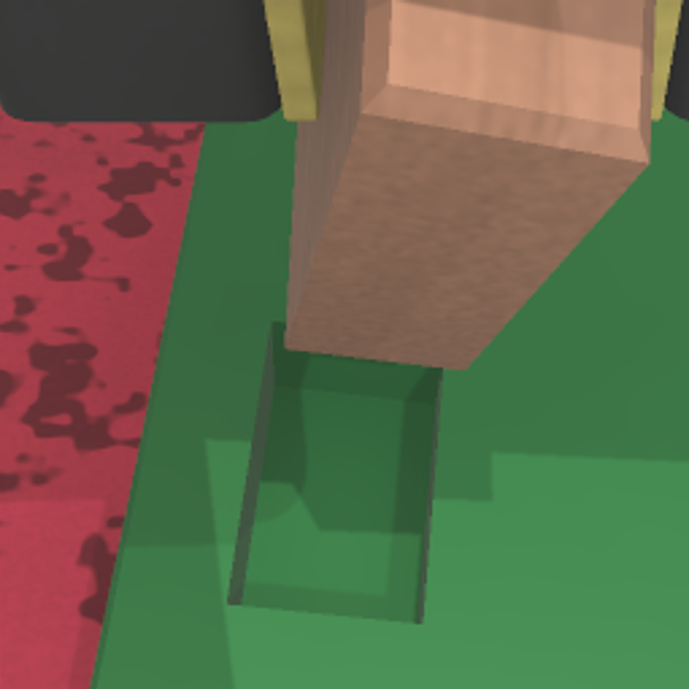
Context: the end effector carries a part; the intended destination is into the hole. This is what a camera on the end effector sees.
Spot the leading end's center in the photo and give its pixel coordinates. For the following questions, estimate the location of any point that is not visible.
(383, 194)
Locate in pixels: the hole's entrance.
(343, 464)
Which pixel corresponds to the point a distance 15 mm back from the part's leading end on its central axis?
(435, 69)
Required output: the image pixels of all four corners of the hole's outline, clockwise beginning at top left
(271, 320), (445, 342), (422, 624), (226, 604)
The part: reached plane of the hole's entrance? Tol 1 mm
no
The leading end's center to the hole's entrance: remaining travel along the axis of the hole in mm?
14 mm
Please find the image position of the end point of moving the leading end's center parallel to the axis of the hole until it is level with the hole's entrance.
(373, 339)
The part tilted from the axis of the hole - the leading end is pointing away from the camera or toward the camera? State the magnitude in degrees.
20.9° away
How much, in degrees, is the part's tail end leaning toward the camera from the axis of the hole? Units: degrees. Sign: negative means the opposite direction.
+20.9
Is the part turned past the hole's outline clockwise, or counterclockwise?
counterclockwise
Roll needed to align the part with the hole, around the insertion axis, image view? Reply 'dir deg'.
cw 4.4
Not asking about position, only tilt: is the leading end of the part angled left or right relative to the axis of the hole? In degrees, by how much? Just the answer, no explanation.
8.1° left
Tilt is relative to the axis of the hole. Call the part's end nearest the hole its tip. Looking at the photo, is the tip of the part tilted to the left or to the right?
To the left.
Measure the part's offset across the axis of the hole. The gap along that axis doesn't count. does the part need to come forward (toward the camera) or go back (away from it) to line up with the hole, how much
forward, 11 mm
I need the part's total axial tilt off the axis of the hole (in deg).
22.3
